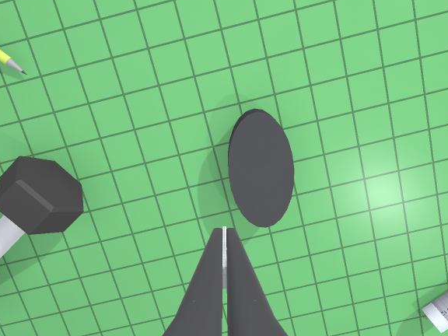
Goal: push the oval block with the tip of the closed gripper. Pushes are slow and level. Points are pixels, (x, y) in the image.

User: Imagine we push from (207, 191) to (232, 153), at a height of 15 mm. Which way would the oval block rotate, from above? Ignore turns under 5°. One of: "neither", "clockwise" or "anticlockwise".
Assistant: clockwise
